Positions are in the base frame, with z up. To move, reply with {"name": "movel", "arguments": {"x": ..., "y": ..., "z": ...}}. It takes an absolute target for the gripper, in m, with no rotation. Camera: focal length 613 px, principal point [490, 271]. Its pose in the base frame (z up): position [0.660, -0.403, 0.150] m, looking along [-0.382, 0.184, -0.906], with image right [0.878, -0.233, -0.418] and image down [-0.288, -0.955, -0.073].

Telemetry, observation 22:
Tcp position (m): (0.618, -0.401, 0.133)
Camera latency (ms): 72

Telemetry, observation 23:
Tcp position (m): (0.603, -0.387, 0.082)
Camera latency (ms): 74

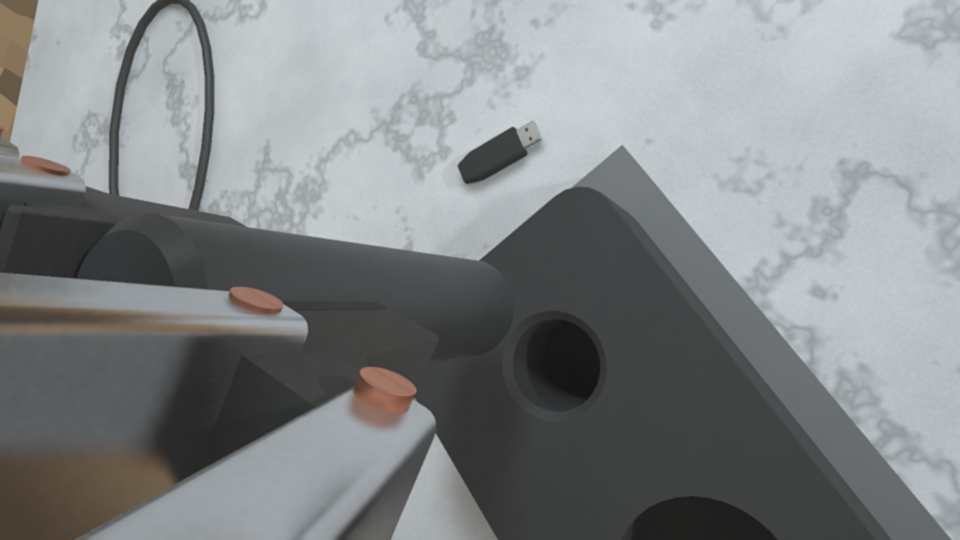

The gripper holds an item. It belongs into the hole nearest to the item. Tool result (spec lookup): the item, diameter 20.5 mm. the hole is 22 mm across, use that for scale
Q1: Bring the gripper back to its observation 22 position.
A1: {"name": "movel", "arguments": {"x": 0.618, "y": -0.401, "z": 0.133}}
